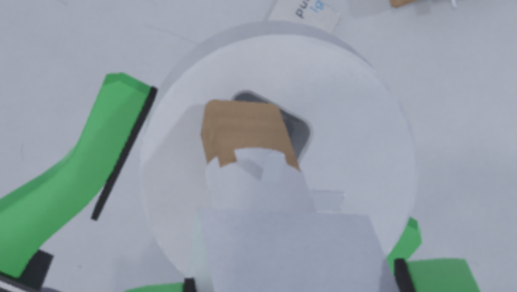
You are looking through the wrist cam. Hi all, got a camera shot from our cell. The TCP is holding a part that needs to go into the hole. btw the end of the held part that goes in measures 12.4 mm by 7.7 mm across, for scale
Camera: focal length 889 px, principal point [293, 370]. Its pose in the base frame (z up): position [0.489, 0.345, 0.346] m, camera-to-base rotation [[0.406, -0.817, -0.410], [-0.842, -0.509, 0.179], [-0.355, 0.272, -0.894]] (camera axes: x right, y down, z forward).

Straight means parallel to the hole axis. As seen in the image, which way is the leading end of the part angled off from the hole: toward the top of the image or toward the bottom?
top
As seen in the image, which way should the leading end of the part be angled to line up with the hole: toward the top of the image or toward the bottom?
bottom
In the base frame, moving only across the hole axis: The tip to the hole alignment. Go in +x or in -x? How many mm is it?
0.7 mm -x
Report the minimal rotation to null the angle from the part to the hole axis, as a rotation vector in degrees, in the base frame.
[-13, 13, 7]
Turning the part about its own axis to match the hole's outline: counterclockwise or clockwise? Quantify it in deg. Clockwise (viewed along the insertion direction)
19° clockwise
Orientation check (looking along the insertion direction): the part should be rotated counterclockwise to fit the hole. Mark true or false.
False
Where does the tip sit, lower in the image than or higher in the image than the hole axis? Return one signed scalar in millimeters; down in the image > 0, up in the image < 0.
-2.7
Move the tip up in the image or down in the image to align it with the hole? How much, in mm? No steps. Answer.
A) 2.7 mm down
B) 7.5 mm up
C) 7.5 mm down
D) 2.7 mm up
A
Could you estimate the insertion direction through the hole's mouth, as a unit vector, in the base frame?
[0.00, 0.49, -0.87]
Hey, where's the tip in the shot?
[239, 121]
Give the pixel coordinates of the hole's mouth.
[265, 133]
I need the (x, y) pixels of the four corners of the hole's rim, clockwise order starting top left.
[239, 88], [315, 127], [289, 176], [214, 140]
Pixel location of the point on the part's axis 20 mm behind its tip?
[261, 195]
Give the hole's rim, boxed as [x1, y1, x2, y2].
[214, 88, 315, 176]
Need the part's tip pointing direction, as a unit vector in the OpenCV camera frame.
[-0.20, -0.74, 0.65]
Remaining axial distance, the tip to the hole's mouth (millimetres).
Hard to tell from nearly end-on: roughly 0 to 9 mm. A side view would help.
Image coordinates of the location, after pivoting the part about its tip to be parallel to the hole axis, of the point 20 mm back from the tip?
[246, 155]
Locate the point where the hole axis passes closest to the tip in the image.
[266, 136]
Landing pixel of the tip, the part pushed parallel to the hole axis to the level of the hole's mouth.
[238, 118]
